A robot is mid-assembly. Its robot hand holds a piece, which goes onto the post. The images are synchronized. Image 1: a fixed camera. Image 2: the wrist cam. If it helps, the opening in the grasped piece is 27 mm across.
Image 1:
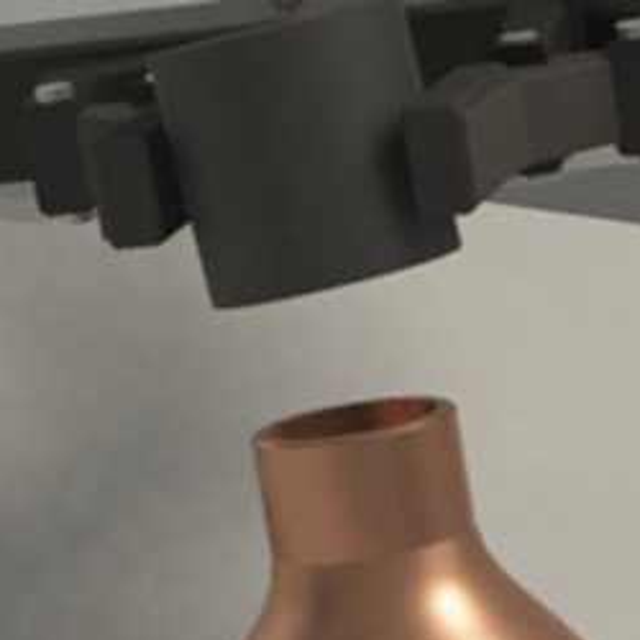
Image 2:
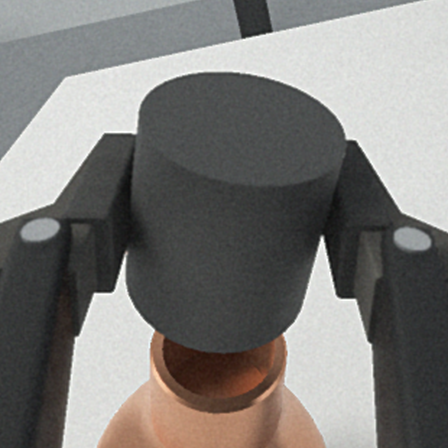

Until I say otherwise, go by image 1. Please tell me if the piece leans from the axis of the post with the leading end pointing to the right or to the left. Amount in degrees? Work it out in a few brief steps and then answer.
Leading end at (337, 278)
30 mm back along its center line: (277, 39)
If it were straight, that would be at (296, 36)
The difference has a component of 19.2 px to the left
At about 8.23 px/mm, that's 19.2 / 8.23 = 2.3 mm
Its back end leans asin(2.3 / 30) = 4° that way, so its leading end points to the right
Final answer: 4 deg right
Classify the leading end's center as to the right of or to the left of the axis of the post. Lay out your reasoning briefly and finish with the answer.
Leading end at (337, 278), post at (353, 419)
Gap along the axis ≈ 17.8 mm
Pushed straight on, it lands at (362, 418)
Its miss has a component of 9.0 px to the right
Scale that way ≈ 8.07 px/mm
Offset = 9.0 / 8.07 = 1.1 mm
Final answer: right
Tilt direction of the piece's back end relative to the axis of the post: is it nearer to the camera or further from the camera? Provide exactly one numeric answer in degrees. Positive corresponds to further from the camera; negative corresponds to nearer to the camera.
4
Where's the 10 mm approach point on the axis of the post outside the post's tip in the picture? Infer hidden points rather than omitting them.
(339, 340)
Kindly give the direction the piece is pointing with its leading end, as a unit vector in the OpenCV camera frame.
[0.23, 0.96, 0.17]
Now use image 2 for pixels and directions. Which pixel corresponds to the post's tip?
(219, 344)
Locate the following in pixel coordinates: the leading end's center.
(216, 272)
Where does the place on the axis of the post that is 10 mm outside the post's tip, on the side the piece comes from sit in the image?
(221, 305)
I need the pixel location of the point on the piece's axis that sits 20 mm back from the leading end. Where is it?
(232, 181)
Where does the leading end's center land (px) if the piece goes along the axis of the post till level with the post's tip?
(213, 345)
